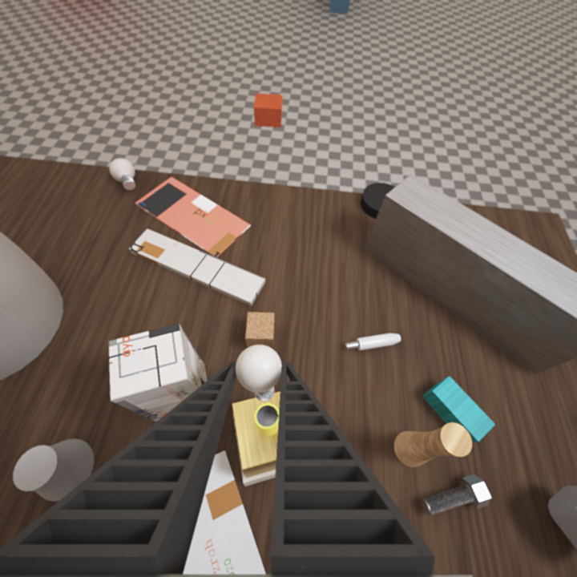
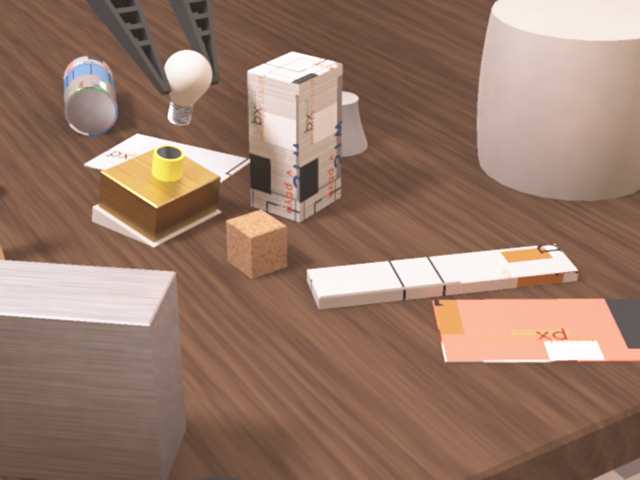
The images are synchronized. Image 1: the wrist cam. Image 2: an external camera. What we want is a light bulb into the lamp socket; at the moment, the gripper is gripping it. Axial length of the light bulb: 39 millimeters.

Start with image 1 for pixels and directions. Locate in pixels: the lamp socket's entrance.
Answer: (267, 415)
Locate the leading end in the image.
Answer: (264, 392)
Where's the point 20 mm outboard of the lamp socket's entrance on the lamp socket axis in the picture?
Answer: (265, 403)
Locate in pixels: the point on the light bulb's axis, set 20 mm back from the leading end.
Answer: (260, 374)
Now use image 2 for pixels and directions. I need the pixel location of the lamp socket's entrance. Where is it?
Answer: (169, 152)
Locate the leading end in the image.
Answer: (178, 119)
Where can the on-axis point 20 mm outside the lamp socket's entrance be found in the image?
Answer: (172, 119)
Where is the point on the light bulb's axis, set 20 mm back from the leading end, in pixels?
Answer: (185, 86)
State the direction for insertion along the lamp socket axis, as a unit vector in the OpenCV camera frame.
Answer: [-0.16, 0.81, 0.57]
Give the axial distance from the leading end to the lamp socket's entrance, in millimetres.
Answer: 22.8
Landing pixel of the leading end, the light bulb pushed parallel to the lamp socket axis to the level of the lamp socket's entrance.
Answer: (175, 157)
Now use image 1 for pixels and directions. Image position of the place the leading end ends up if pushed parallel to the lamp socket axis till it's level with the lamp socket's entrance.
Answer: (267, 407)
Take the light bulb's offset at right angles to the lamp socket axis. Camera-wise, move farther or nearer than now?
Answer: Nearer
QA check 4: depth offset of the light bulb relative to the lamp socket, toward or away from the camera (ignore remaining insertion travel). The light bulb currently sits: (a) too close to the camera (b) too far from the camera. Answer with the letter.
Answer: b
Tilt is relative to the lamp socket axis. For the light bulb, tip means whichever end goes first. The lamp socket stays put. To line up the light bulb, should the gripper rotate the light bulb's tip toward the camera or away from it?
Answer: Rotate the tip 4° away from the camera.
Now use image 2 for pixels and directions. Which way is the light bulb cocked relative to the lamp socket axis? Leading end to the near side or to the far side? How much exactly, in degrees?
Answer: 1° to the far side
